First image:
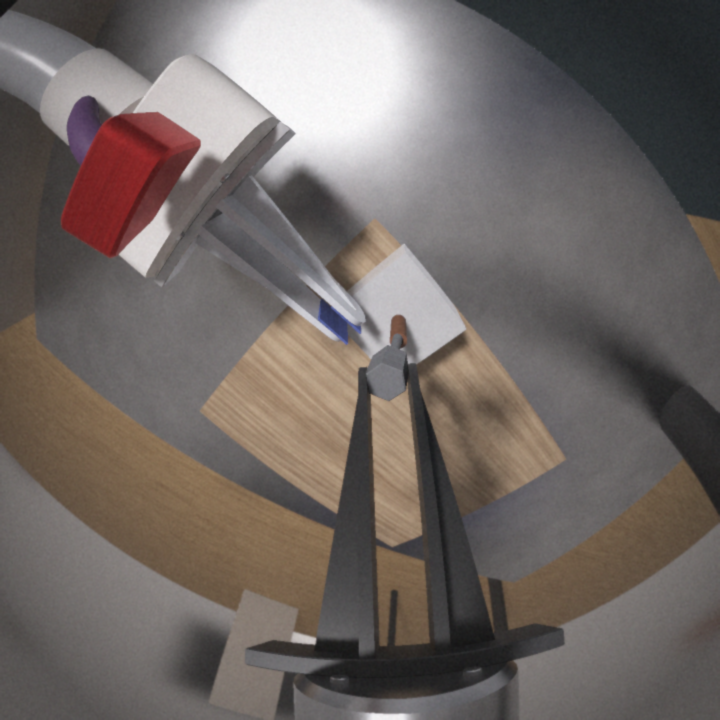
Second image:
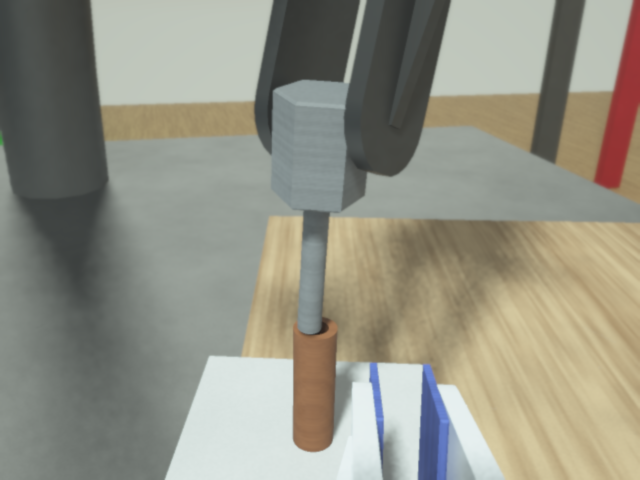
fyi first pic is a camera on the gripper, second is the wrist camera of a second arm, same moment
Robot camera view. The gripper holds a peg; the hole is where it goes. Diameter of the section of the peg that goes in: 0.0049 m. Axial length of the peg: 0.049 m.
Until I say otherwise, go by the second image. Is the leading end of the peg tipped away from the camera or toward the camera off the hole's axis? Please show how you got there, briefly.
Leading end at (309, 326)
30 mm back along its center line: (317, 193)
If it were straight, that would be at (311, 187)
The difference has a component of 4.8 px toward the camera
At about 1.78 px/mm, that's 4.8 / 1.78 = 2.7 mm
Its tail end leans asin(2.7 / 30) = 5° that way, so its leading end points away from the camera
Final answer: Away

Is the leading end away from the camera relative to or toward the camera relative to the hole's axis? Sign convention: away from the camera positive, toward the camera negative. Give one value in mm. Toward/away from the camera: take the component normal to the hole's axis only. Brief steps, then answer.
The second image: leading end at (309, 326), hole at (315, 327)
The first image: leading end at (397, 338), hole at (398, 341)
Let g be the gap along the axis, d the offset away from the second image's camera, and s the offset to the right in the second image
s ≈ -1.3 mm
In the second image it looks 0.2 mm out along the axis: 0.85 g + 0.53 d = 0.2
In the first image it looks -0.4 mm across the axis (right is positive): 0.67 d - 0.74 s = -0.4
Solving: g = 1.5 mm, d = -2.0 mm
Final answer: -2.0

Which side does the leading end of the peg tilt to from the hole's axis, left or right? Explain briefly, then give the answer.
Leading end at (309, 326)
30 mm back along its center line: (317, 193)
If it were straight, that would be at (311, 187)
The difference has a component of 6.3 px right
At about 5.46 px/mm, that's 6.3 / 5.46 = 1.2 mm
Its tail end leans asin(1.2 / 30) = 2° that way, so its leading end points left
Final answer: Left

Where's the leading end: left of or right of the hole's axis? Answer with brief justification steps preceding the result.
Leading end at (309, 326), hole at (315, 327)
Gap along the axis ≈ 1.4 mm
Pushed straight in, it lands at (309, 332)
Its miss has a component of 6.1 px left
Scale that way ≈ 4.81 px/mm
Offset = 6.1 / 4.81 = 1.3 mm
Final answer: Left
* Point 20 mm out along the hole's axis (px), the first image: (398, 358)
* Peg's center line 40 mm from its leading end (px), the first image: (388, 373)
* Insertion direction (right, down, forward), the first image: [0.09, -0.49, 0.87]
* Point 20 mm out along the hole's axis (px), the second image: (317, 240)
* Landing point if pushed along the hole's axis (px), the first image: (397, 337)
